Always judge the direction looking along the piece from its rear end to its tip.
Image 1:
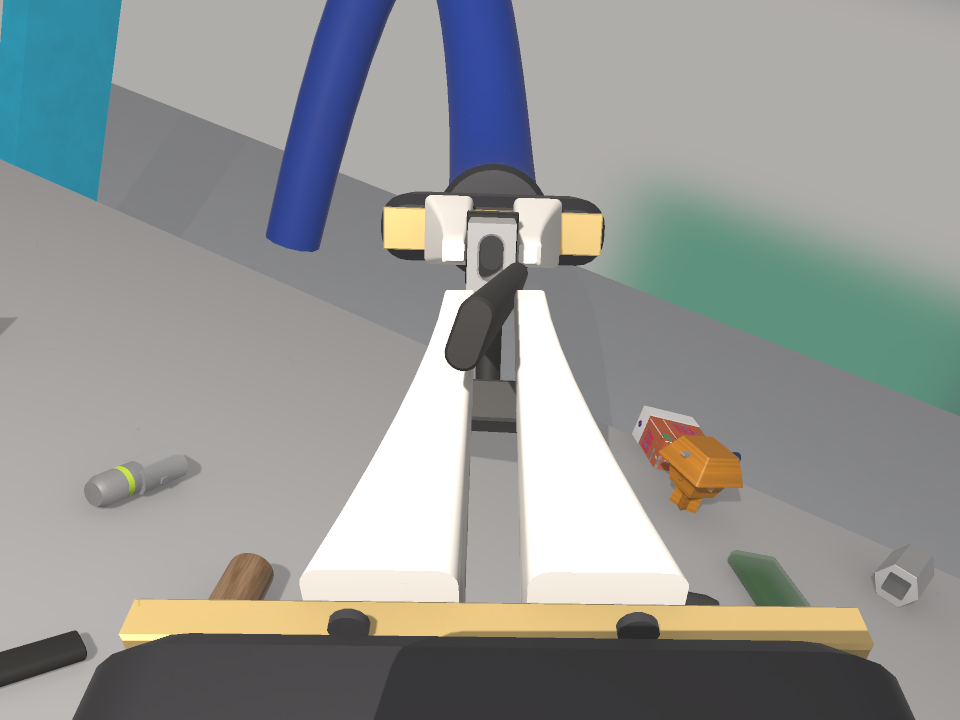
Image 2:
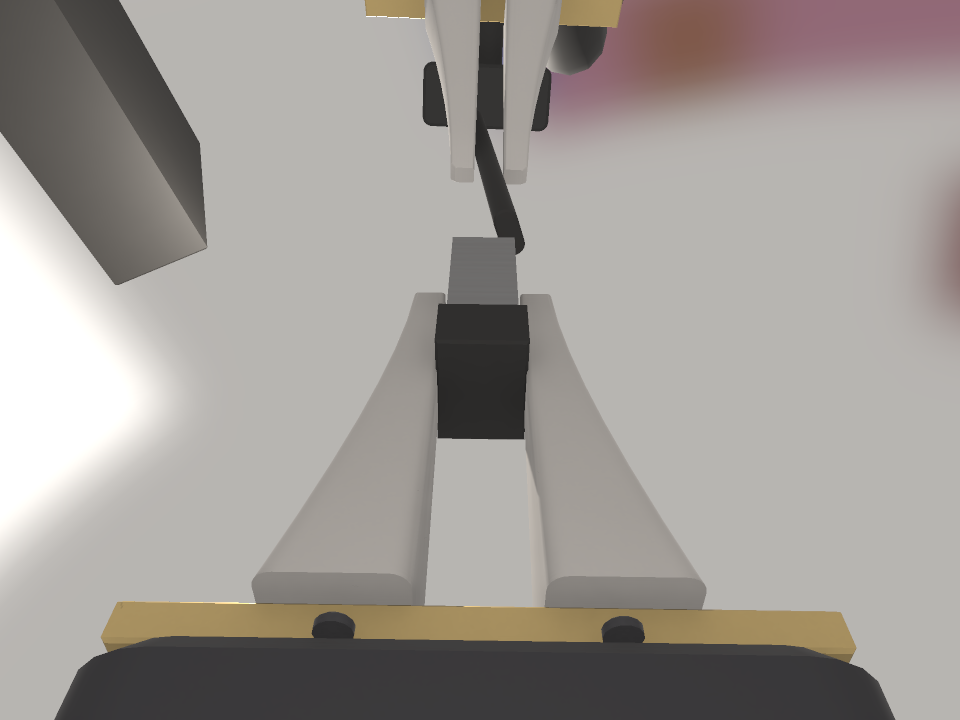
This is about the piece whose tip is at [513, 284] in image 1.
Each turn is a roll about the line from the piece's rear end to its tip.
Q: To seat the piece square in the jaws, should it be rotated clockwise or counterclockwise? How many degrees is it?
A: Counterclockwise, 19.5°
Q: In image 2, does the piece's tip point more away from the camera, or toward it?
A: Toward
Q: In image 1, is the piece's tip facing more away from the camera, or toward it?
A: Away
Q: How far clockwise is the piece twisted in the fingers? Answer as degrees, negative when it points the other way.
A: 19.5
